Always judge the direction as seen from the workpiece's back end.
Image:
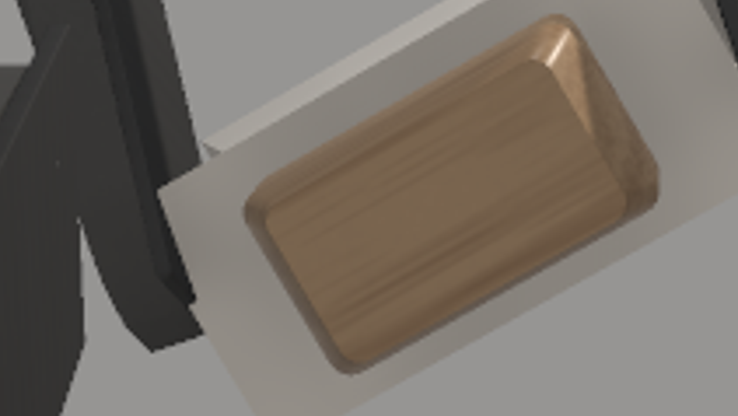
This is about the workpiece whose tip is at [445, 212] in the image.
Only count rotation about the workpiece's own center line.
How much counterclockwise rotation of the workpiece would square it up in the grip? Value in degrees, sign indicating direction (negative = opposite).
11

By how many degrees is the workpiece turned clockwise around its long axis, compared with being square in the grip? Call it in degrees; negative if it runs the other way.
11
